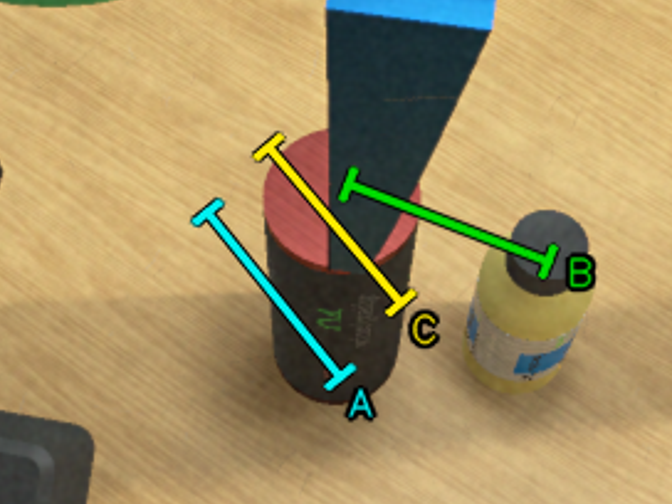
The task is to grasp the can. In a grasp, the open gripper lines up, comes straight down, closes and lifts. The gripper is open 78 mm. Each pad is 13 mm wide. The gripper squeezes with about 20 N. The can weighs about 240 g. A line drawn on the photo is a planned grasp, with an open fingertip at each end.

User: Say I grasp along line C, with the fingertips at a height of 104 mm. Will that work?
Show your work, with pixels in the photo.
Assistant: Open fingertips: (268, 146) and (400, 303)
Way in: clear.
The fingers overlap it by 30 mm from their tips.
Width at the pads: 54 mm
Once gripped, the pads press on it head-on.
Weight: about 240 g
Center of mass: (338, 280), 1 mm horizontally from the middle of where it's gripped
The pads can hold that.
Answer: Yes.
